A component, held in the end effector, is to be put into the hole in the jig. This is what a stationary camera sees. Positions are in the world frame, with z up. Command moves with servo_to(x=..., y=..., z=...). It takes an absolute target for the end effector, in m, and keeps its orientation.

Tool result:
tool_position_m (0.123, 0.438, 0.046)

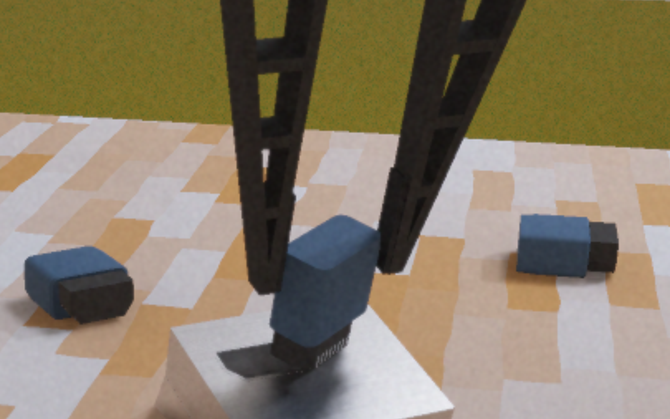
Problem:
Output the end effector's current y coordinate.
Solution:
0.438 m
